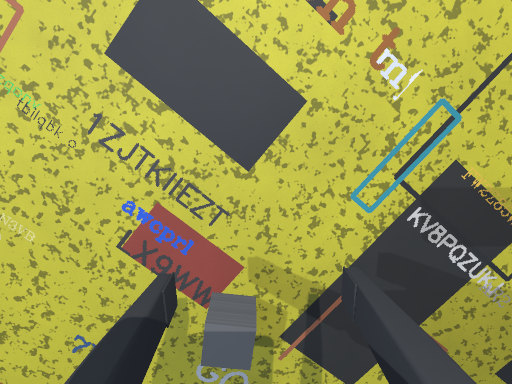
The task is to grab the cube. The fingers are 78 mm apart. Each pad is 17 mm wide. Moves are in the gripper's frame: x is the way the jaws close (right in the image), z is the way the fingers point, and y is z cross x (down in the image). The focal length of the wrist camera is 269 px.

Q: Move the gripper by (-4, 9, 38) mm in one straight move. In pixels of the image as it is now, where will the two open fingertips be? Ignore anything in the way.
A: (187, 265) and (314, 261)

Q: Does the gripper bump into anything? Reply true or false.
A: false
